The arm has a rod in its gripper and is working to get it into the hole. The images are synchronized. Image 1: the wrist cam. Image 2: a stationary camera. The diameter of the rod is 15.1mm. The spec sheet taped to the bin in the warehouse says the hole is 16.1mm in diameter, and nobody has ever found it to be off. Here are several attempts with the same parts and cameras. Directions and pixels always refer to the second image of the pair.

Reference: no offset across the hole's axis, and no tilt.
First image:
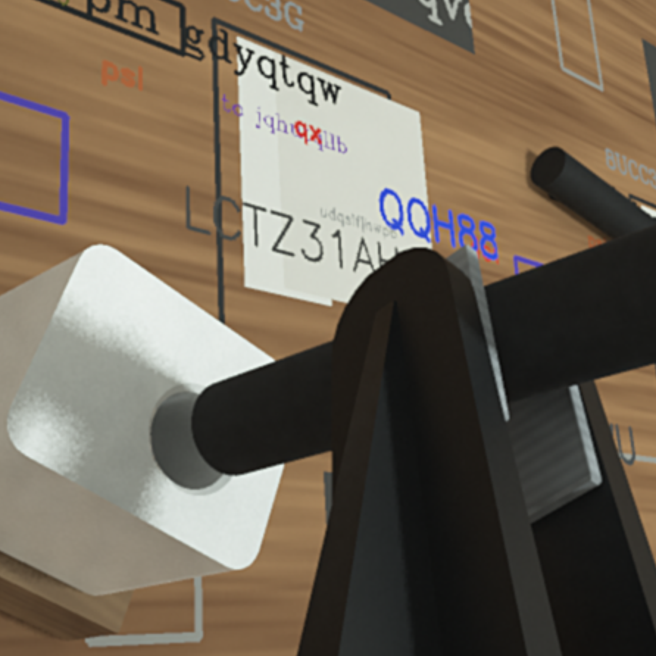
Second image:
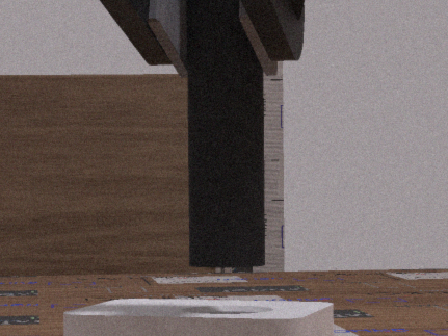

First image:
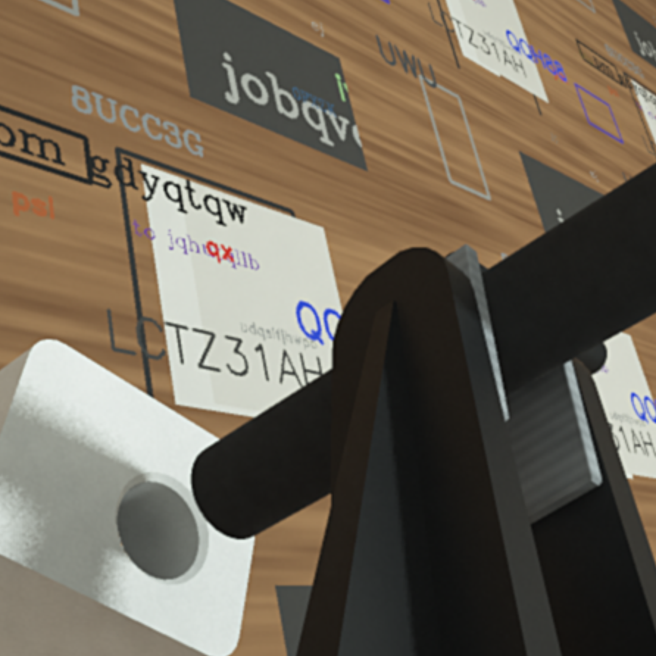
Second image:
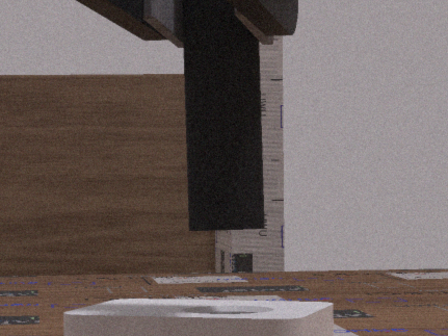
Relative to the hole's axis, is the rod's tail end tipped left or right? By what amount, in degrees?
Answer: left, 1°

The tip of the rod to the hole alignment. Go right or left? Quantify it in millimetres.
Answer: 0.0 mm

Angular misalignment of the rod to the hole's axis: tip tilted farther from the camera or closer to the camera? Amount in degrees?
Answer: closer, 2°
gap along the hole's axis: 16.0 mm

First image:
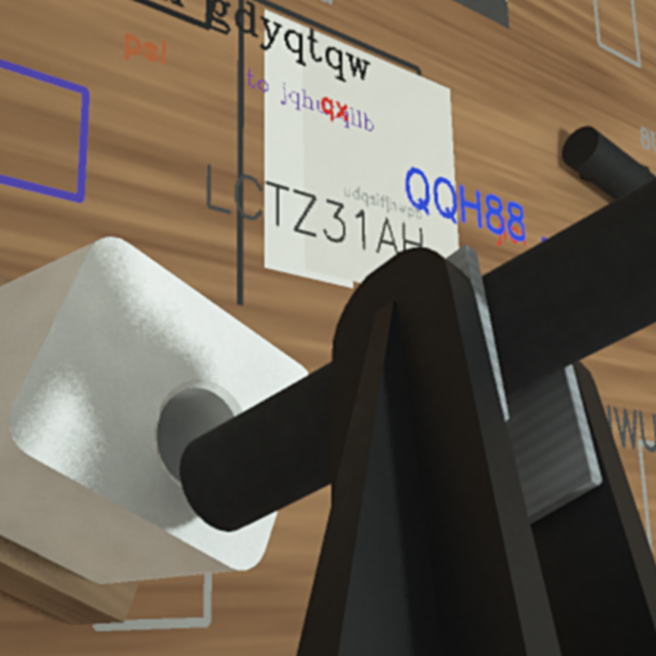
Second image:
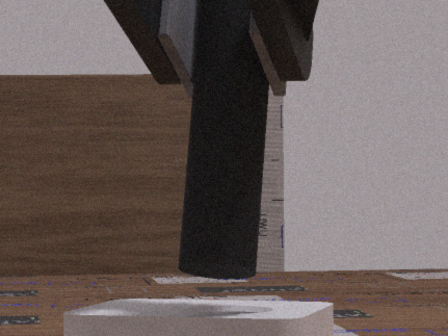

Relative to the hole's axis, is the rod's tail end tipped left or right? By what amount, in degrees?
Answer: right, 5°

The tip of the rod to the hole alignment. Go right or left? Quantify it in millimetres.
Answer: right, 2.0 mm

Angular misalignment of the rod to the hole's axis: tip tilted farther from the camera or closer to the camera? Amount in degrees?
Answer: closer, 16°
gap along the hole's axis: 8.3 mm

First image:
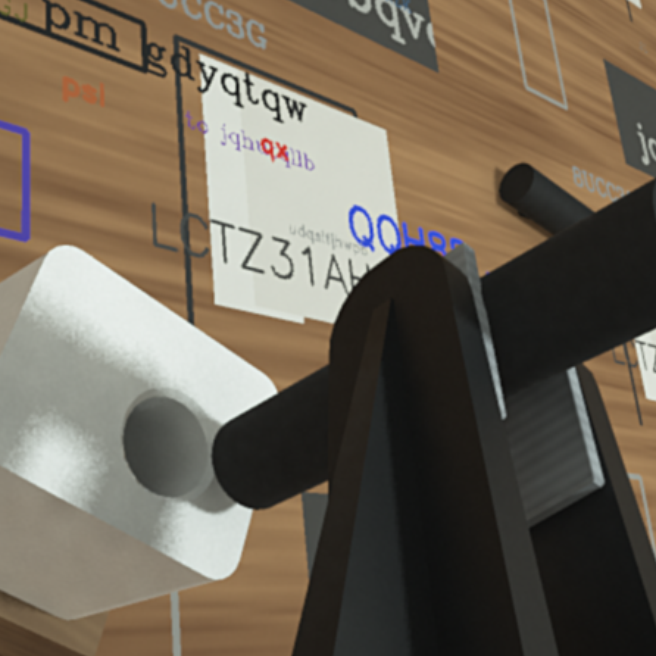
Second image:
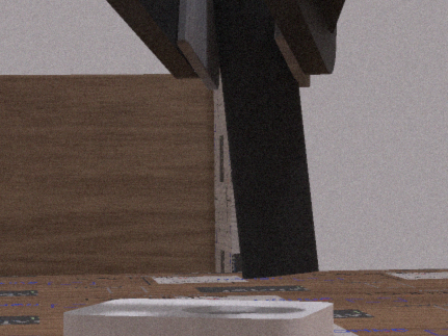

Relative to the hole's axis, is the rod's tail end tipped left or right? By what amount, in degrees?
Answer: left, 6°

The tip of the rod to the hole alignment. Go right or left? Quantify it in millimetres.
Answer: left, 10.6 mm

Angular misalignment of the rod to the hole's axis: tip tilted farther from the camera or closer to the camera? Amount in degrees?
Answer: closer, 2°
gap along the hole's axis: 7.1 mm
